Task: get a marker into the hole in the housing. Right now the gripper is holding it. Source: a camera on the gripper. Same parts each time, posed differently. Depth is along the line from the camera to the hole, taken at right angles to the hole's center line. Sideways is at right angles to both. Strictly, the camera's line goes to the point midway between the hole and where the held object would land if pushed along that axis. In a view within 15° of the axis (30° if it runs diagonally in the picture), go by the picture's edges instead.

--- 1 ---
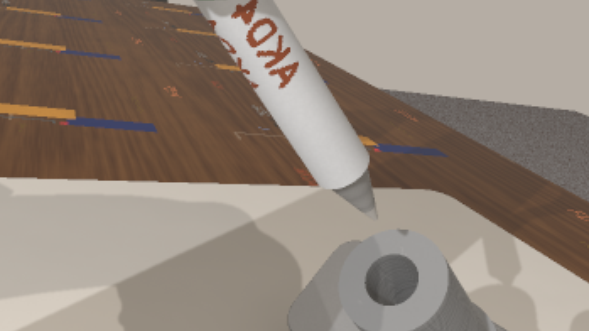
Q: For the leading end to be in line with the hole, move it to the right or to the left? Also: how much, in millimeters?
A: left, 5.0 mm
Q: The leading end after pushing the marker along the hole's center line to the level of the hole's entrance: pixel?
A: (410, 269)

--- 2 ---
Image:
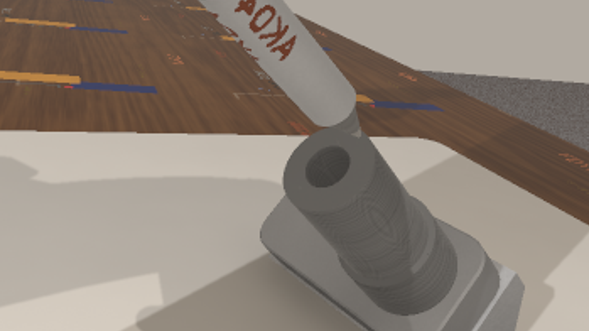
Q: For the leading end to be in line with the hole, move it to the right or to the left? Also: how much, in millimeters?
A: left, 11.5 mm
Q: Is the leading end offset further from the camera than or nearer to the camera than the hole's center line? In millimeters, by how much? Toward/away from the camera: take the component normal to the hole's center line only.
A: nearer, 8.1 mm
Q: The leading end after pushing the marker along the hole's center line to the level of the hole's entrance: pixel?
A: (376, 158)
